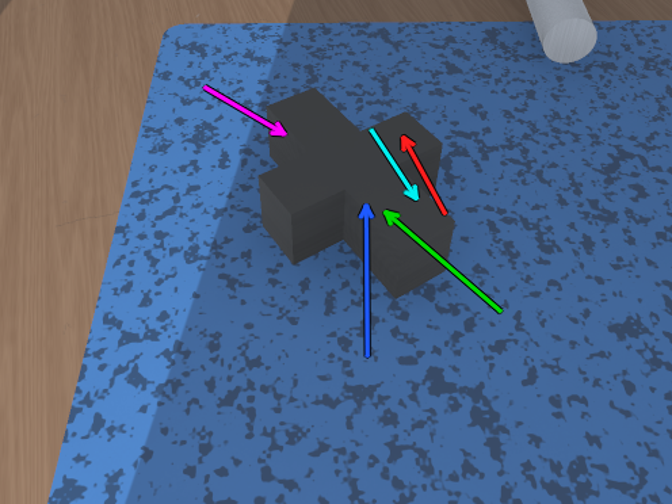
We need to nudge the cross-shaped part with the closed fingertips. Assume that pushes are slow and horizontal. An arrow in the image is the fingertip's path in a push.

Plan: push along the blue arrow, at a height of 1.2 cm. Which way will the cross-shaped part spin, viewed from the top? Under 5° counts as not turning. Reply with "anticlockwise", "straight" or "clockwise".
anticlockwise
